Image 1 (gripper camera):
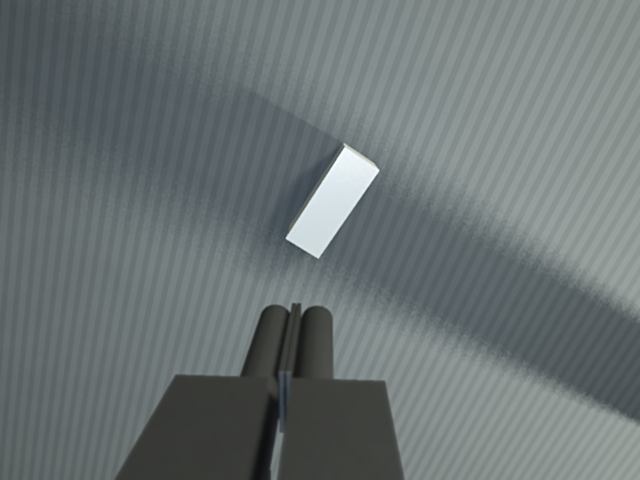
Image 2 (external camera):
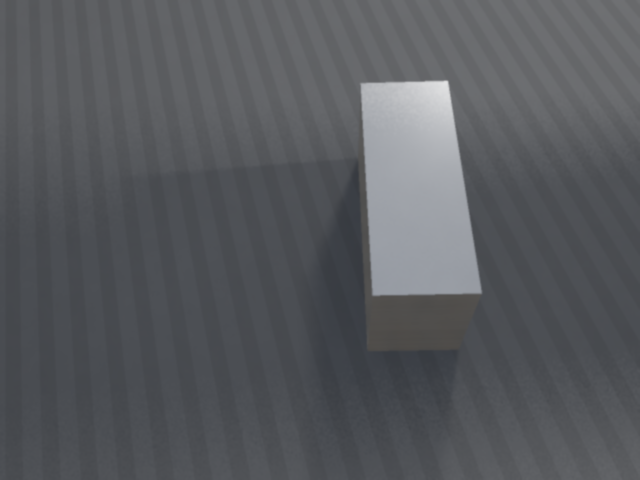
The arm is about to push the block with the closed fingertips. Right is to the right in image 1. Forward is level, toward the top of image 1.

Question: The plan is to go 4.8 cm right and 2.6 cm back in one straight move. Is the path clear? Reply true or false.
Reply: true
